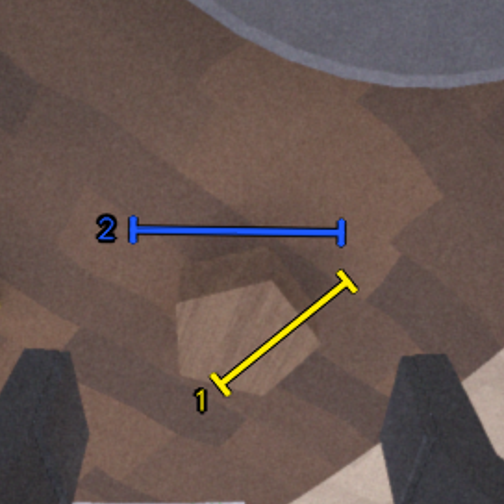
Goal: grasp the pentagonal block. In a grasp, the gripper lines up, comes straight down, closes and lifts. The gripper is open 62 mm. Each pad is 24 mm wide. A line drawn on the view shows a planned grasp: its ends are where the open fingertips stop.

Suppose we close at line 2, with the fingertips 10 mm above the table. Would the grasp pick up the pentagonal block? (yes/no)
no
